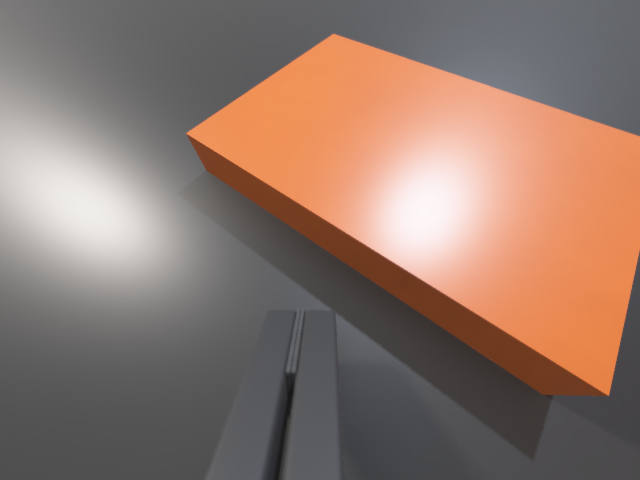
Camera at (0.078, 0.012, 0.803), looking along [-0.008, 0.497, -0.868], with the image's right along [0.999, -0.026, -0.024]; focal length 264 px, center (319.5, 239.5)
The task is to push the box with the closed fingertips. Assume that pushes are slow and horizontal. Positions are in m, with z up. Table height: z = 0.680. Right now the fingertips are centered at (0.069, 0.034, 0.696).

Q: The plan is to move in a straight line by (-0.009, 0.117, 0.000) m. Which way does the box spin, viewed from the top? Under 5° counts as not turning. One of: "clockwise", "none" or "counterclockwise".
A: clockwise

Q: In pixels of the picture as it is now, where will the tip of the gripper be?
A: (289, 131)

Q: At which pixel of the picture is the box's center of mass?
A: (406, 158)

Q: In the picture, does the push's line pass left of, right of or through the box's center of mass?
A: Left of it

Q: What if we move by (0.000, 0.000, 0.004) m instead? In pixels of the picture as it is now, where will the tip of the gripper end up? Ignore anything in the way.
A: (301, 324)

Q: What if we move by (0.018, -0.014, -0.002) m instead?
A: (348, 365)

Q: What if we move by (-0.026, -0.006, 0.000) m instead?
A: (234, 343)
